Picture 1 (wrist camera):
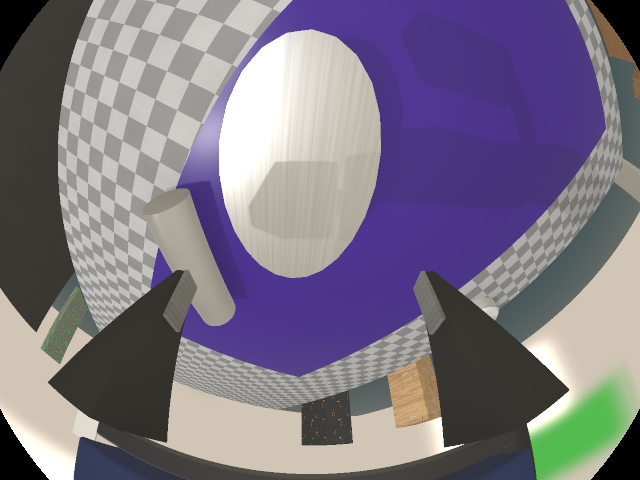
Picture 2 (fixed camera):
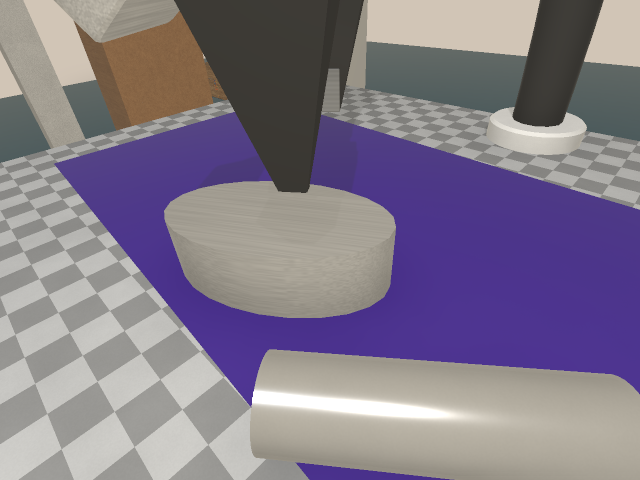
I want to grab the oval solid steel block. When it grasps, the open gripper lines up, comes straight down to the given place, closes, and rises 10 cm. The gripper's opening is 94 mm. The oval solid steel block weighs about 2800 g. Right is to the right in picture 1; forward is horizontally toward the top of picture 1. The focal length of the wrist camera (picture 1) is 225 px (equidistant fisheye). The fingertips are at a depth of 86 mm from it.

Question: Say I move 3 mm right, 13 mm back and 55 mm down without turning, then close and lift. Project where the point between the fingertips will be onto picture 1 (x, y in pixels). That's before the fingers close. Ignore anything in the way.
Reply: (311, 229)

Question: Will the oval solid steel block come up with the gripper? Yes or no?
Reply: No
